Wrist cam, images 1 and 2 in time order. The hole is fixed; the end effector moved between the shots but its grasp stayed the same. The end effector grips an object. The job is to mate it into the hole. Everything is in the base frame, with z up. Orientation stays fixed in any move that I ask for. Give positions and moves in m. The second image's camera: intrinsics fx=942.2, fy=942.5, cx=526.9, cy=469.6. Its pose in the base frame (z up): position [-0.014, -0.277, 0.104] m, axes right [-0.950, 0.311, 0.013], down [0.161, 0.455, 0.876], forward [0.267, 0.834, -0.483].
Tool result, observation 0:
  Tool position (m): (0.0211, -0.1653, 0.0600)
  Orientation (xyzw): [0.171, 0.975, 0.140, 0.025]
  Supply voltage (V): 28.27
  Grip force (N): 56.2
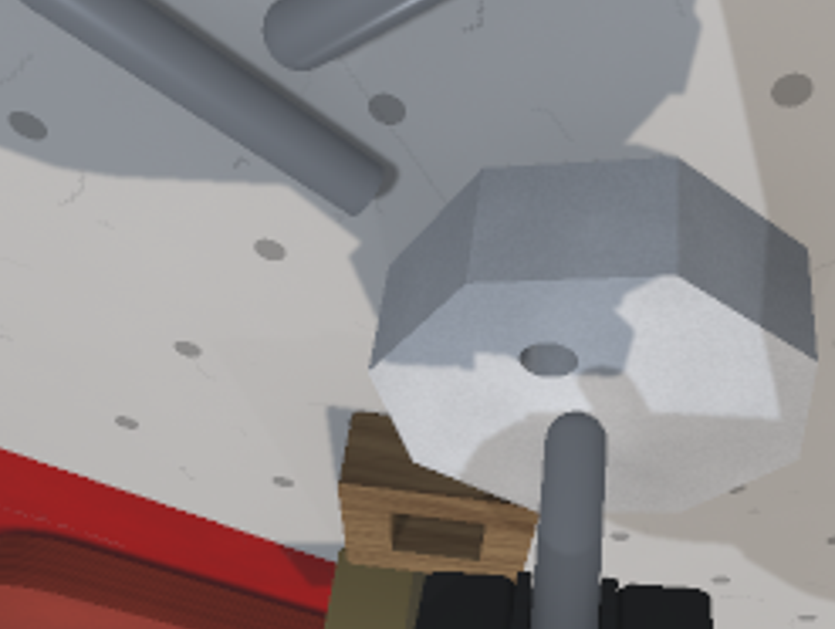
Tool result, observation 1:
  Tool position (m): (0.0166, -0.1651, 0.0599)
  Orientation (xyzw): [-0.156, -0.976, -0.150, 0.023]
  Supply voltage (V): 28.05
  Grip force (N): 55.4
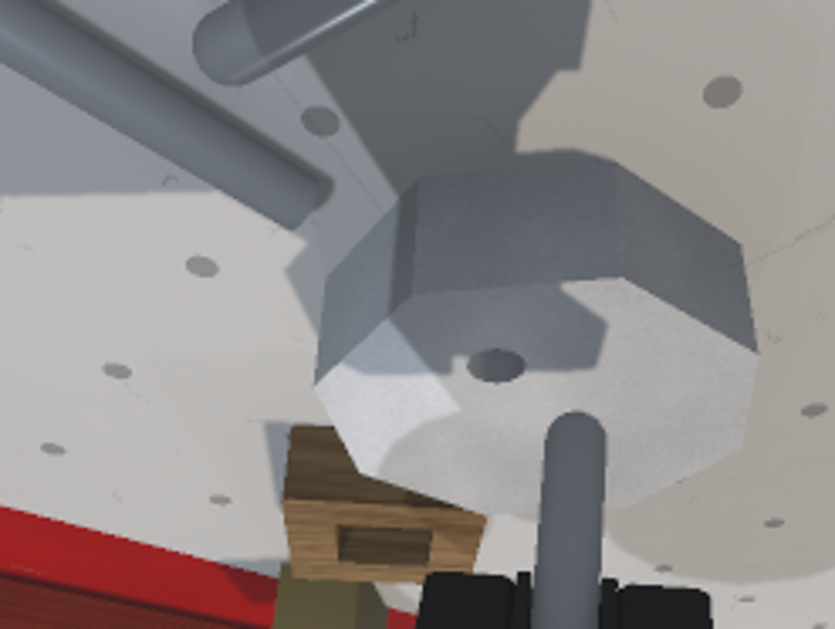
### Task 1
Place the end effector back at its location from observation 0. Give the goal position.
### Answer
(0.0211, -0.1653, 0.0600)
